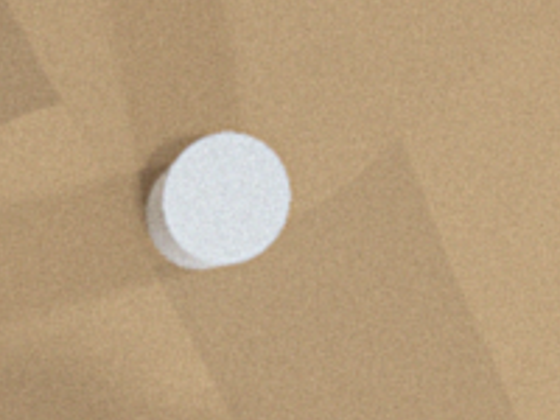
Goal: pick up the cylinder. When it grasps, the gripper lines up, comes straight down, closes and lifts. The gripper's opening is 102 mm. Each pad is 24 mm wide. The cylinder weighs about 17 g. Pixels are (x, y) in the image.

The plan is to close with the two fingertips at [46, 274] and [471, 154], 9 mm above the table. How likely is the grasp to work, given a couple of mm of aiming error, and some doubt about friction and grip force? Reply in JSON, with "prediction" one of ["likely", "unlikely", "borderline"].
{"prediction": "likely"}
